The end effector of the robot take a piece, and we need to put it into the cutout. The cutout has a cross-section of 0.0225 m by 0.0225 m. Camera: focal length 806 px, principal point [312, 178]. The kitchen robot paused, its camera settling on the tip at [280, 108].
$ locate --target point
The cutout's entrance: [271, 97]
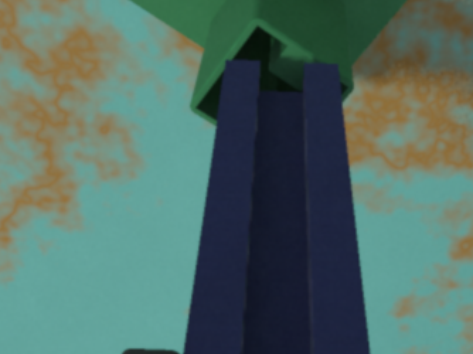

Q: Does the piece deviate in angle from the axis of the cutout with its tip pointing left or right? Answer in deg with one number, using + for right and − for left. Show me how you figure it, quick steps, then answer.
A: Tip at [280, 108]
50 mm back along its center line: [277, 271]
If it were straight, that would be at [272, 265]
The difference has a component of 5.4 px right
At about 6.63 px/mm, that's 5.4 / 6.63 = 0.8 mm
Its tail end leans asin(0.8 / 50) = 1° that way, so its tip points left
Answer: -1

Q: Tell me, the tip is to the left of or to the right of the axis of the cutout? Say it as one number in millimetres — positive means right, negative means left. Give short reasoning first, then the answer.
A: Tip at [280, 108], cutout at [271, 97]
Gap along the axis ≈ 2.5 mm
Pushed straight in, it lands at [280, 102]
Its miss has a component of 9.5 px right
Scale that way ≈ 4.89 px/mm
Offset = 9.5 / 4.89 = 1.9 mm
Answer: 1.9

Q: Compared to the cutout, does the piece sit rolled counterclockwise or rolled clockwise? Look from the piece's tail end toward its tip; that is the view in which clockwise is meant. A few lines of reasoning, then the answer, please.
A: Across its tip, its midline runs from [230, 107] to [330, 110]
Matched to the cutout, that would run from [238, 82] to [320, 133]
So it's rolled about 34° counterclockwise
Answer: counterclockwise

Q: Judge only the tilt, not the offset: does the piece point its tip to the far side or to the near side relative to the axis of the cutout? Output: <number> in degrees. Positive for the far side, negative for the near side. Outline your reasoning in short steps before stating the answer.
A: Tip at [280, 108]
50 mm back along its center line: [277, 271]
If it were straight, that would be at [272, 265]
The difference has a component of 6.3 px to the far side
At about 5.16 px/mm, that's 6.3 / 5.16 = 1.2 mm
Its tail end leans asin(1.2 / 50) = 1° that way, so its tip points to the near side
Answer: -1

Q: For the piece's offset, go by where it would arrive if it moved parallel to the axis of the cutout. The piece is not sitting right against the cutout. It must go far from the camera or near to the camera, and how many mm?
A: Near to the camera, by 1.1 mm.

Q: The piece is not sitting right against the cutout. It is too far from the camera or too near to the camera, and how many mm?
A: Too far from the camera, by 1.1 mm.
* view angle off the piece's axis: 29°
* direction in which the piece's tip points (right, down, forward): [-0.02, -0.56, 0.82]
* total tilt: 2°
